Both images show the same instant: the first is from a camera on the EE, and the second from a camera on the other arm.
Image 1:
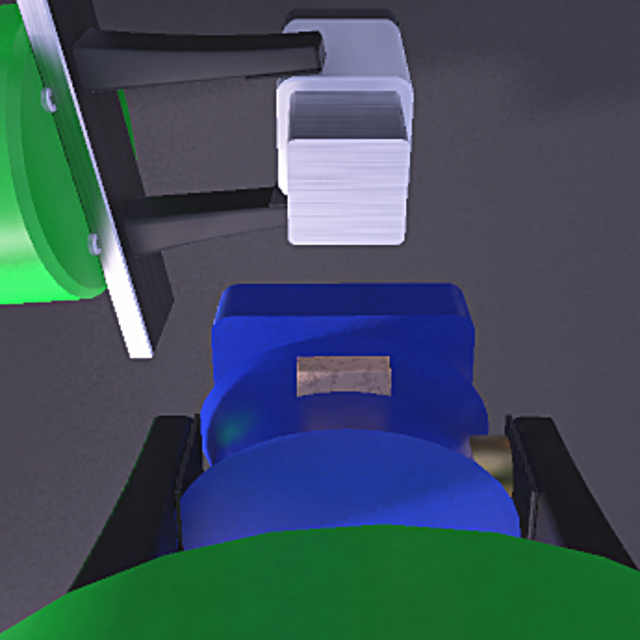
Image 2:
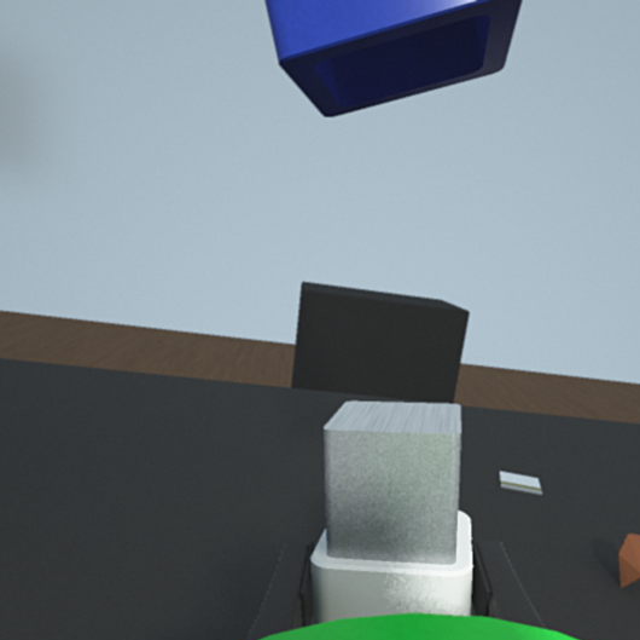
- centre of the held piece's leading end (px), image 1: (342, 390)
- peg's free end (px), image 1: (347, 193)
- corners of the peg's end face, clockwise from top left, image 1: (286, 139), (410, 139), (404, 244), (288, 244)
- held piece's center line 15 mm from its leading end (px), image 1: (343, 451)
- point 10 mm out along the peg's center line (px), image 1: (348, 221)
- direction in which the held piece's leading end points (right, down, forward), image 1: [0.00, -0.35, 0.93]
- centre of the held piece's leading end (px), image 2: (405, 67)
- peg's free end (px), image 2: (397, 415)
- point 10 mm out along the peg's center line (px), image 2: (397, 359)
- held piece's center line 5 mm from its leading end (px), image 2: (399, 30)
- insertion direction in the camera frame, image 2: [0.00, 0.97, 0.26]
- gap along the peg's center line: 54 mm
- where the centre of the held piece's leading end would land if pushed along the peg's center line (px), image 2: (401, 418)
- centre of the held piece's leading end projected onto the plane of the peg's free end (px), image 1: (336, 198)

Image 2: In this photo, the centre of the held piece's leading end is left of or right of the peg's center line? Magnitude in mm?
1 mm right

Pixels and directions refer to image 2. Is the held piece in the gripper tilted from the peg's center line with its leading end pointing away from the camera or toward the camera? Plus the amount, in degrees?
0°

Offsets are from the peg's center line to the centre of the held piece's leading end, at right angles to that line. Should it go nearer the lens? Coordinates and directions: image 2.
No

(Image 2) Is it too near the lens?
Yes

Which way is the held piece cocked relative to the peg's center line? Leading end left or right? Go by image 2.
right

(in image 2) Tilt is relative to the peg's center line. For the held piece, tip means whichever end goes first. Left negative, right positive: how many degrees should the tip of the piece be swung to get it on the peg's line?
-12°

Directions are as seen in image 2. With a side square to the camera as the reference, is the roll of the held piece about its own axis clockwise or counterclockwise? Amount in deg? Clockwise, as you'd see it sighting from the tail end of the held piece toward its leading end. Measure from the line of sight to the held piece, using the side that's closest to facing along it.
1° clockwise
